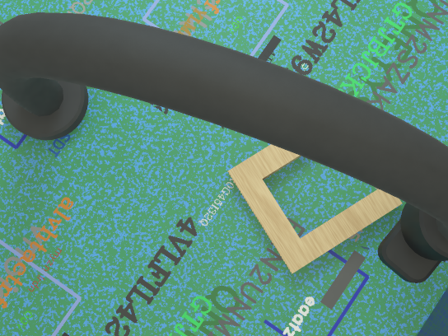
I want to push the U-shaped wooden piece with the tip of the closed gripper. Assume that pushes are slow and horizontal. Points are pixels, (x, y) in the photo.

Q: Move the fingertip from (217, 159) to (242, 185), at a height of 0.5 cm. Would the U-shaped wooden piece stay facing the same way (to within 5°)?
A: No
